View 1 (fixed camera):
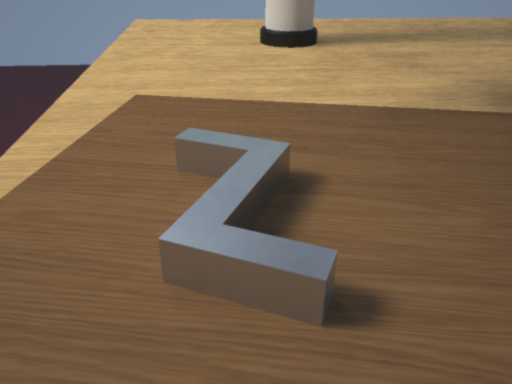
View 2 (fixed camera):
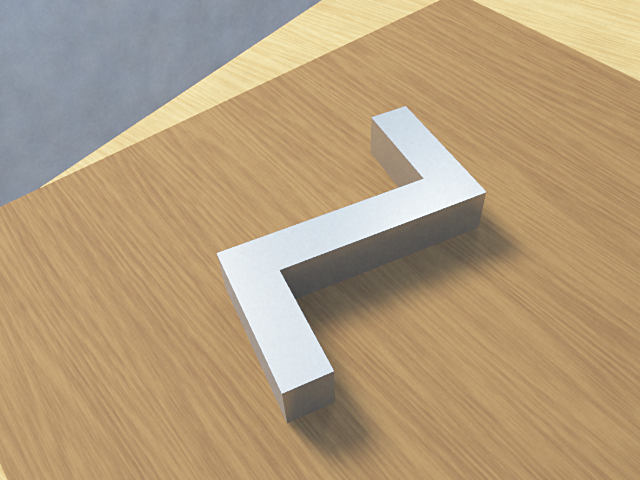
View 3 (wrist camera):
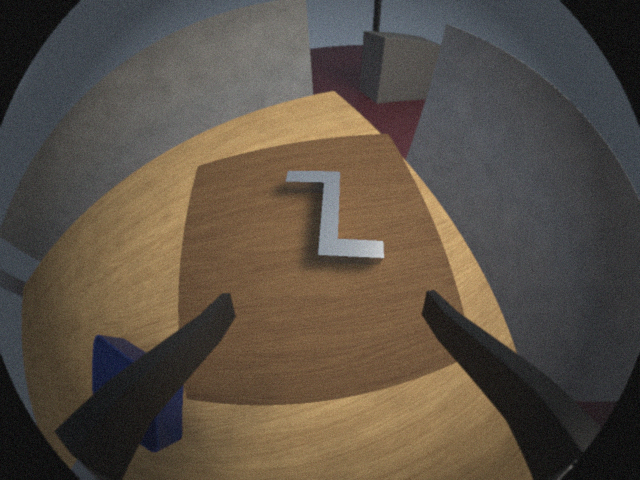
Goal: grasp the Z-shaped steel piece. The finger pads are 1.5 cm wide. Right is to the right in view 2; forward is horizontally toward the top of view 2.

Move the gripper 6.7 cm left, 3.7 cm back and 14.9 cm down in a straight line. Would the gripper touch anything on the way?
Yes
